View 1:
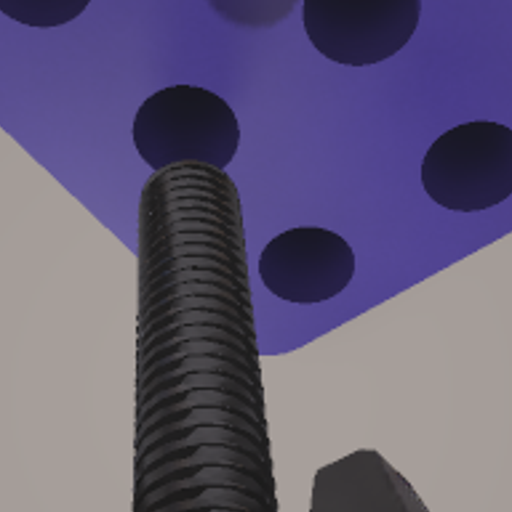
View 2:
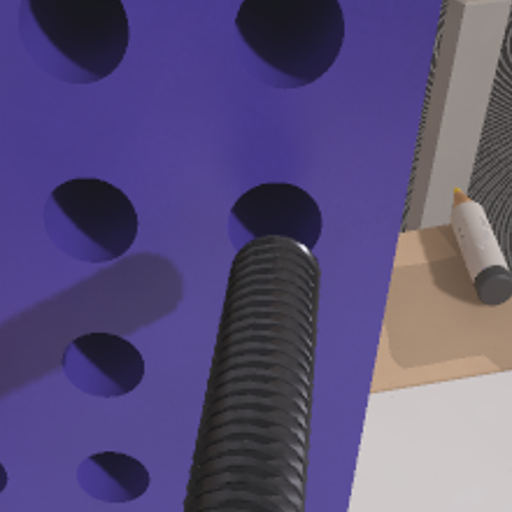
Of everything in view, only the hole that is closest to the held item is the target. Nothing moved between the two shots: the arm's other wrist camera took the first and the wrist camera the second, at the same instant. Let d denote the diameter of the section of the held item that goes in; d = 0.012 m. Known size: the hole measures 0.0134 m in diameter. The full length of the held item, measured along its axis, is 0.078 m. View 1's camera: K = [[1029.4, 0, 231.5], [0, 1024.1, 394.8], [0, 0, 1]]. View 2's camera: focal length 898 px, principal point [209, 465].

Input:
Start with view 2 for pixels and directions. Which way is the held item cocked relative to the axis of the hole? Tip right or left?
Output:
Right
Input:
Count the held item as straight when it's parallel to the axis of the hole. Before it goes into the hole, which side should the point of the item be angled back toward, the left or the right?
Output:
It should be angled back toward the left.
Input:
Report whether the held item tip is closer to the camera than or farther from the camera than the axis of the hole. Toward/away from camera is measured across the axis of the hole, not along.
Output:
Closer
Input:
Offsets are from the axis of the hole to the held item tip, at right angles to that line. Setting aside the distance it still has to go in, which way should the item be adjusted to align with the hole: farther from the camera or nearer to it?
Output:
Farther
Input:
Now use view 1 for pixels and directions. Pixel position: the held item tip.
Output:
[189, 202]
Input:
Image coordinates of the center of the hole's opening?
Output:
[186, 134]
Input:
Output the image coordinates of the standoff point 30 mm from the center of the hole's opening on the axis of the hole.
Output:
[170, 283]
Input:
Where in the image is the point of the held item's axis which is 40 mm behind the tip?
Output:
[201, 436]
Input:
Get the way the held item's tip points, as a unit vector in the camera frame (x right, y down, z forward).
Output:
[-0.06, -0.65, 0.75]
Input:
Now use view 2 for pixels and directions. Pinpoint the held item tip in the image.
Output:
[275, 272]
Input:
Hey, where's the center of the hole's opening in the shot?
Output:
[274, 226]
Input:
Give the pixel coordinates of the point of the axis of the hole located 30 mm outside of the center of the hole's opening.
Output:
[282, 357]
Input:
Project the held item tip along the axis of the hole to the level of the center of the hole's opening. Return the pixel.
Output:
[272, 218]
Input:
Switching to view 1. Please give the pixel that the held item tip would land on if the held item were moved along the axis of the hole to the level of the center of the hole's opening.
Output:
[195, 139]
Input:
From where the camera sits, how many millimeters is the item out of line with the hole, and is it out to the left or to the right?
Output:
1.2 mm, to the right
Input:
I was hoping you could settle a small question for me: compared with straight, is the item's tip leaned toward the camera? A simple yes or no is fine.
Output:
No
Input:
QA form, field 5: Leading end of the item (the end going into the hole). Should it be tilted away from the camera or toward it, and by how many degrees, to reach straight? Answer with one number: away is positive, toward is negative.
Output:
-4°
